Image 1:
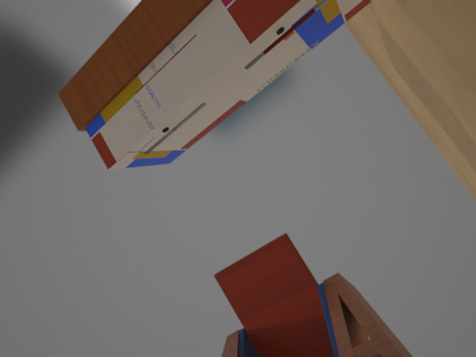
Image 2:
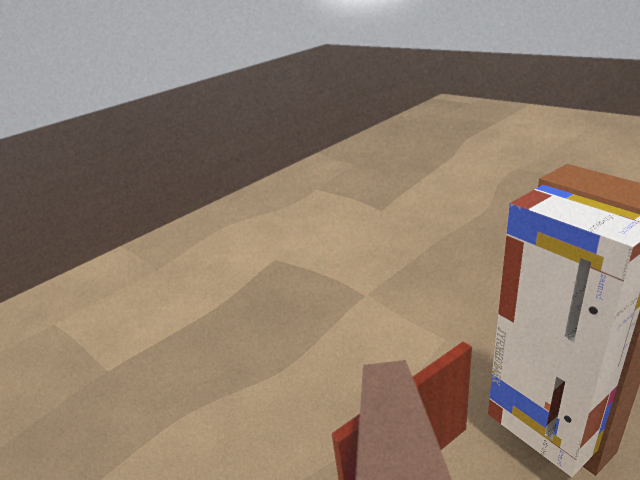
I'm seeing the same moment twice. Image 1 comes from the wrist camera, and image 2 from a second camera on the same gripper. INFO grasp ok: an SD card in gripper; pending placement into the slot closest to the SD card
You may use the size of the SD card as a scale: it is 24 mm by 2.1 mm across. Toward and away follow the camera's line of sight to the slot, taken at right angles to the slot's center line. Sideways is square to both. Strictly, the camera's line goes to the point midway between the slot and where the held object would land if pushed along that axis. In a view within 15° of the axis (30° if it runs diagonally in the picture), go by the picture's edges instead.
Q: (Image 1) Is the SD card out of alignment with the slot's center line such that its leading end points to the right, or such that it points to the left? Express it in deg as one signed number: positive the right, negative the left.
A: 0

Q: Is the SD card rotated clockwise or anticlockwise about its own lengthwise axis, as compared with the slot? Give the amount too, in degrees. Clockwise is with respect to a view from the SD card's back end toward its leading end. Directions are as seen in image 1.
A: 0°

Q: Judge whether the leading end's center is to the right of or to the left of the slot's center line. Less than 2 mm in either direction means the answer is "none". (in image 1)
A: none

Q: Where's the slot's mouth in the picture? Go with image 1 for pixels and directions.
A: (173, 129)

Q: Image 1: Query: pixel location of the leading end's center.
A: (248, 254)

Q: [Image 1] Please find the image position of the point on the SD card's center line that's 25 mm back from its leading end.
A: (299, 340)

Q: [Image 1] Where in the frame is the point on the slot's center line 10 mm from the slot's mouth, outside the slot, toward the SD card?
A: (191, 159)

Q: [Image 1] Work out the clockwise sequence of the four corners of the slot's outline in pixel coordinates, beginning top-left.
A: (142, 154), (203, 102), (207, 103), (148, 154)

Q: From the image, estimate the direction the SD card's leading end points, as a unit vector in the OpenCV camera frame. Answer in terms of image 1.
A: [-0.52, -0.84, 0.14]

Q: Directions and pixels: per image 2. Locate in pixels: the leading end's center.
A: (465, 387)

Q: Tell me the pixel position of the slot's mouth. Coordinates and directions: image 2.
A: (576, 302)

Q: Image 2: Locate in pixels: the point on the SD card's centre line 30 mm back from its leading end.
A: (350, 475)

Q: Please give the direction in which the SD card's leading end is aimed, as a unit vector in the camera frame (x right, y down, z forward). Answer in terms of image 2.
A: [0.80, -0.38, 0.46]

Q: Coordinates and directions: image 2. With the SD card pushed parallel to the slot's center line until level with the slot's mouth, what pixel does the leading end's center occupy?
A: (576, 301)

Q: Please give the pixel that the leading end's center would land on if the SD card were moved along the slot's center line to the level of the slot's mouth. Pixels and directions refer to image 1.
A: (173, 130)
